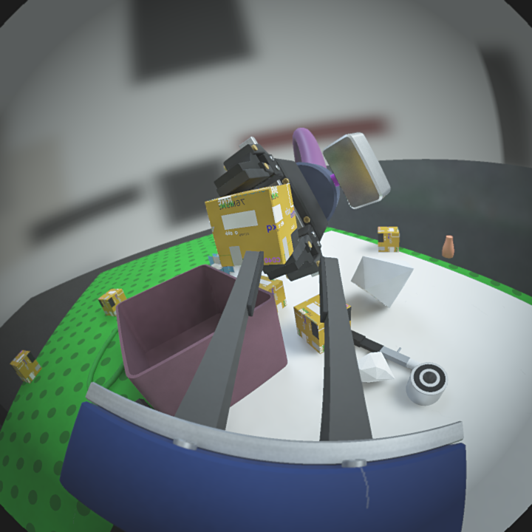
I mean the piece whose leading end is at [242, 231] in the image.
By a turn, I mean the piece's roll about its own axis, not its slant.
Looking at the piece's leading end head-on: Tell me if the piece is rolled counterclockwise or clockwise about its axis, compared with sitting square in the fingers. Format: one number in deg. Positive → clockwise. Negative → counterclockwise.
19
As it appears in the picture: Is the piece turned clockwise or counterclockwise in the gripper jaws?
clockwise
